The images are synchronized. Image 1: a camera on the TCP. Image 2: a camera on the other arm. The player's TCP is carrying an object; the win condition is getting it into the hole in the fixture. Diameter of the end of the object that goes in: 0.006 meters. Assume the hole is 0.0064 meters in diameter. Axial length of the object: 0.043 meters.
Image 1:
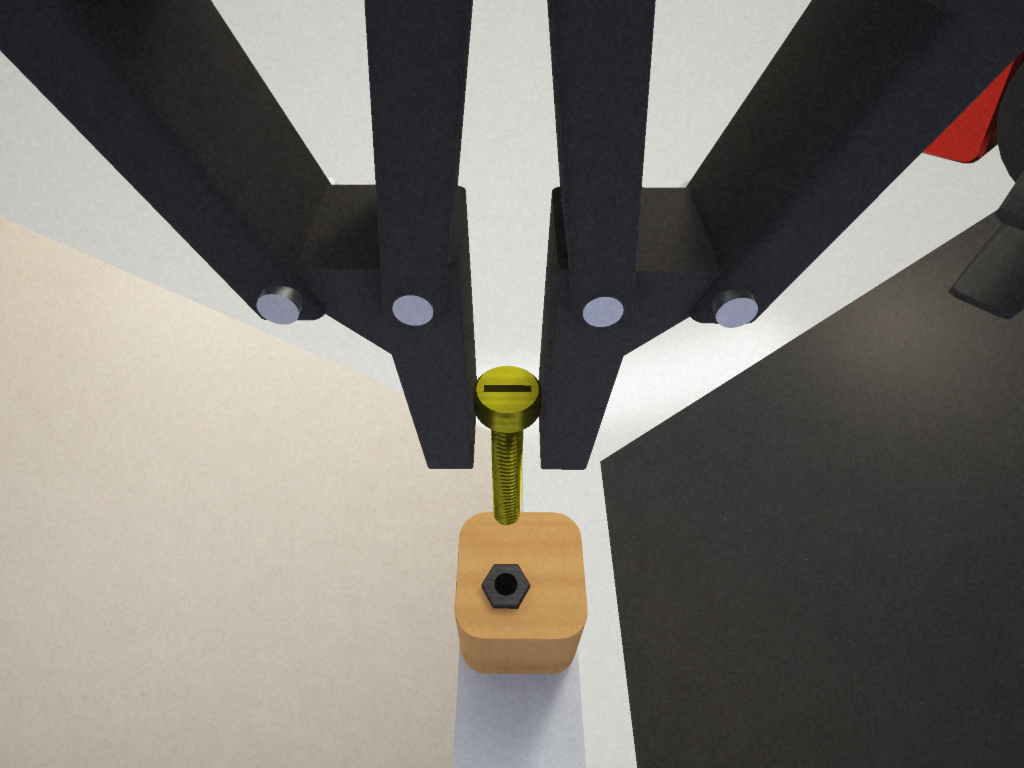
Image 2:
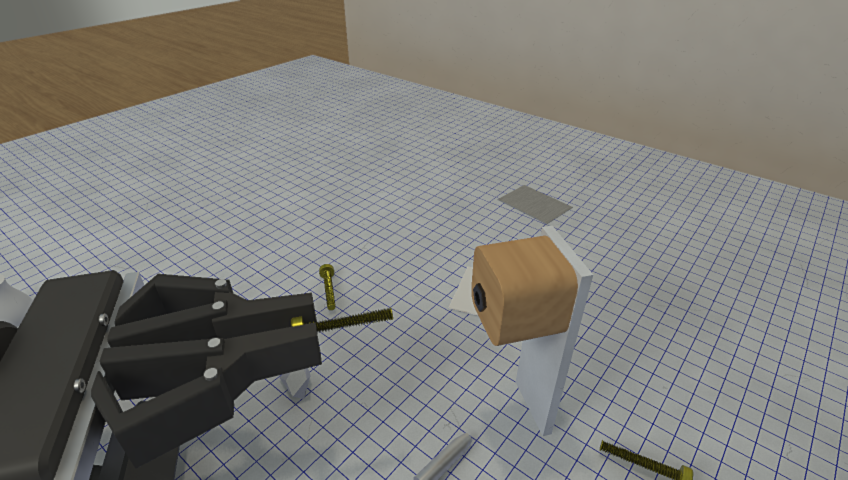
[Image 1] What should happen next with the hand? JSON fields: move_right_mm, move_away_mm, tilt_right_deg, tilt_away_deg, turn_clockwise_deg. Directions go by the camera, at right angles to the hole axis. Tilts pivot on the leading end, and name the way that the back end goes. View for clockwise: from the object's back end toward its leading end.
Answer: {"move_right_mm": 0.0, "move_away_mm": 0.0, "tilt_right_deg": 0, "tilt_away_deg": 0, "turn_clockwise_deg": 0}
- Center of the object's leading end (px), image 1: (506, 514)
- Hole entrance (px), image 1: (505, 584)
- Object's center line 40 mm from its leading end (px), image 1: (507, 399)
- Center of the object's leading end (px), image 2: (392, 313)
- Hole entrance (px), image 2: (477, 298)
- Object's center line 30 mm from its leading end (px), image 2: (323, 325)
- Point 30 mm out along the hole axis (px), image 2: (414, 309)
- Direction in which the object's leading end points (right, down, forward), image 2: [0.97, -0.15, 0.20]
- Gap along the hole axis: 40.0 mm
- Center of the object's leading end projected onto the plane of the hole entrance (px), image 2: (477, 298)
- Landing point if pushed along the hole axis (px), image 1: (505, 584)
